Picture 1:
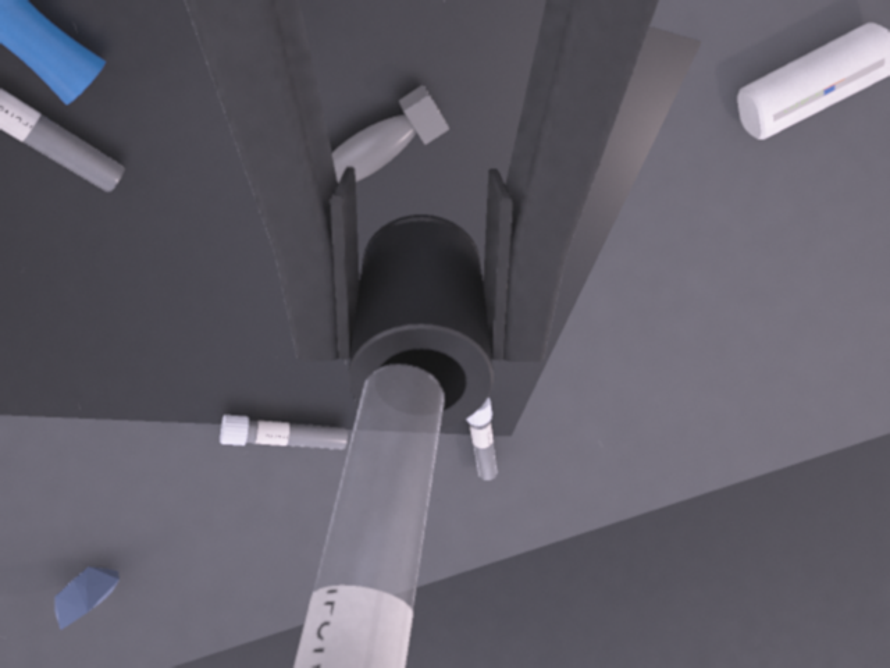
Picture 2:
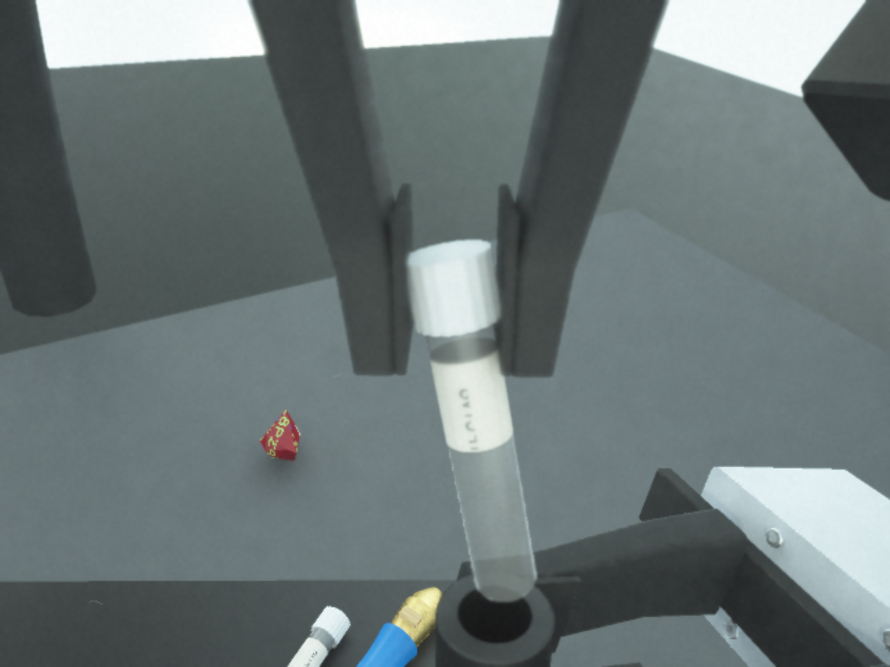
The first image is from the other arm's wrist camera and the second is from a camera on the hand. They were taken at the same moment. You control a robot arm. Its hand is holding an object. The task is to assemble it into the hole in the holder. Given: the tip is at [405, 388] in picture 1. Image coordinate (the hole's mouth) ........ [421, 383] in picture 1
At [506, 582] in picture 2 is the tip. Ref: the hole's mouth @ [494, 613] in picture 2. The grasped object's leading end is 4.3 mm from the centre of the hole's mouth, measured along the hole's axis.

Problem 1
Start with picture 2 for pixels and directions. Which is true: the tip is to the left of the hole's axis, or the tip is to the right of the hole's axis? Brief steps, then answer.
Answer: Tip at [506, 582], hole at [494, 613]
Gap along the axis ≈ 4.3 mm
Pushed straight in, it lands at [505, 600]
Its miss has a component of 10.1 px to the right
Scale that way ≈ 5.44 px/mm
Offset = 10.1 / 5.44 = 1.9 mm
Answer: Right

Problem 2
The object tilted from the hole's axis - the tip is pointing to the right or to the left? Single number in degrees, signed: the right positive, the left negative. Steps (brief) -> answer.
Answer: Tip at [506, 582]
50 mm back along its center line: [460, 330]
If it were straight, that would be at [519, 335]
The difference has a component of 60.0 px to the left
At about 6.34 px/mm, that's 60.0 / 6.34 = 9.5 mm
Its rear end leans asin(9.5 / 50) = 11° that way, so its tip points to the right
Answer: 11

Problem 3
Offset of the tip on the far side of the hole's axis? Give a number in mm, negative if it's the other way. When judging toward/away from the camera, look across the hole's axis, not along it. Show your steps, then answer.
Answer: Picture 2: tip at [506, 582], hole at [494, 613]
Picture 1: tip at [405, 388], hole at [421, 383]
Let g be the gap along the axis, d the offset away from picture 2's camera, and s the offset to the right in picture 2
s ≈ 1.9 mm
In picture 2 it looks 5.4 mm out along the axis: 0.7 g + 0.72 d - 0.01 s = 5.4
In picture 1 it looks 0.7 mm out along the axis: 0.69 g - 0.31 d - 0.66 s = 0.7
Solving: g = 4.3 mm, d = 3.3 mm
Answer: 3.3

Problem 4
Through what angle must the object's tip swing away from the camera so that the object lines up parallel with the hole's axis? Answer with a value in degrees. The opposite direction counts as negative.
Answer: 3
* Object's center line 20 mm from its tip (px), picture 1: [379, 517]
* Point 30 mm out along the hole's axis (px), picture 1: [420, 562]
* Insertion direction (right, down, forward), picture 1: [-0.02, -0.63, 0.77]
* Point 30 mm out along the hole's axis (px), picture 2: [500, 477]
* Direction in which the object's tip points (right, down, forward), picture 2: [0.18, 0.93, 0.33]
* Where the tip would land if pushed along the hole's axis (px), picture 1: [405, 367]

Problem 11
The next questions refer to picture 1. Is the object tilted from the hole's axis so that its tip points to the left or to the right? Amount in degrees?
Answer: 8° right

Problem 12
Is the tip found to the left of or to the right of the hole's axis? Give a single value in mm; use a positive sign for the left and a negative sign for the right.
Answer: 2.3

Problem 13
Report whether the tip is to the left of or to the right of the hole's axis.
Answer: Left
